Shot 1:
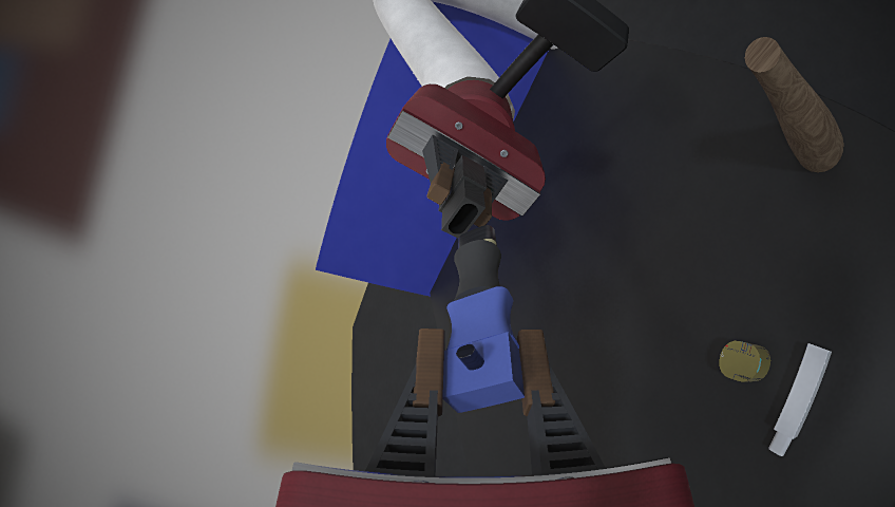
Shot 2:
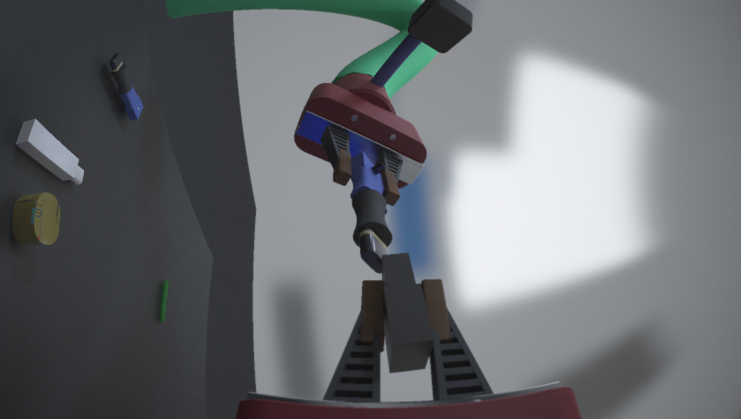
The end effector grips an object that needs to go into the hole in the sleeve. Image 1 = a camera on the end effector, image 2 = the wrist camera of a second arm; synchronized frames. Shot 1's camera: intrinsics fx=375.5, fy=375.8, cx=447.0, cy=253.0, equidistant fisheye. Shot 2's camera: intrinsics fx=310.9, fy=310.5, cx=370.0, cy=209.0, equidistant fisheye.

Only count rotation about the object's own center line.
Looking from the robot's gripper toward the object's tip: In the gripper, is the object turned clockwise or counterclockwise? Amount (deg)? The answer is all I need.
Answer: 27° counterclockwise
